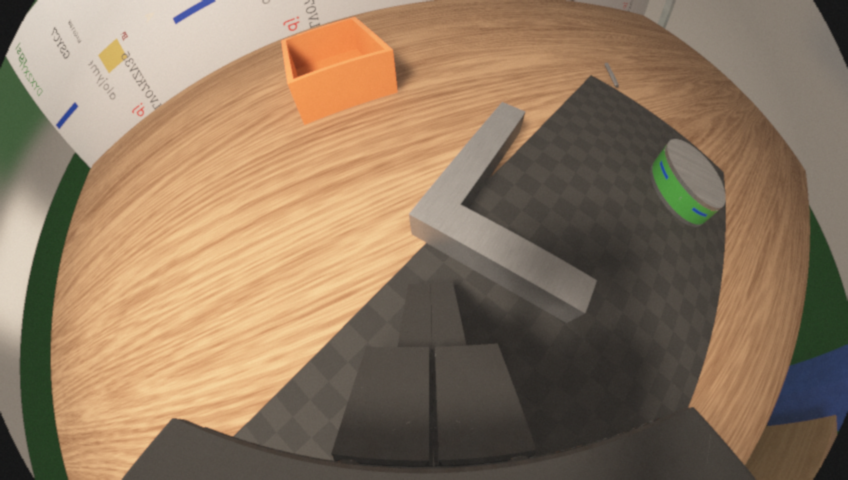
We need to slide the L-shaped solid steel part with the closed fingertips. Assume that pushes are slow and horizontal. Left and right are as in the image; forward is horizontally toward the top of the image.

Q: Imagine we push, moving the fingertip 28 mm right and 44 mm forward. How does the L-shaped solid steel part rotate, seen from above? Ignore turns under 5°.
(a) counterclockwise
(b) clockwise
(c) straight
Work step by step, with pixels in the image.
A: The push goes from (430, 296) to (473, 230).
In the image, it goes mostly up.
The center of mass is at (491, 199). Projected to the push's height, it's at (490, 203).
The push's line passes through the center of mass.
Pushing up, through the center of mass, slides it with almost no turn.
Answer: c
